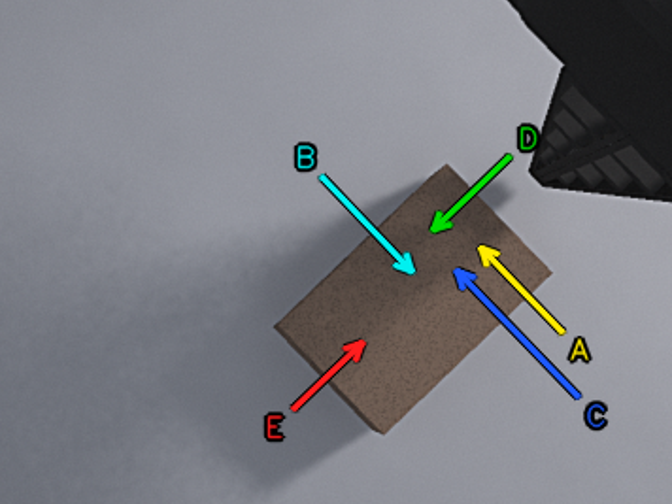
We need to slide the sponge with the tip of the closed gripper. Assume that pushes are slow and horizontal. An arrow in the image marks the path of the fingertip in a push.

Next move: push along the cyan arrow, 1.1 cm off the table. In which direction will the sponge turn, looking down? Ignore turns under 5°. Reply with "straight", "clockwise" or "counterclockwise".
clockwise
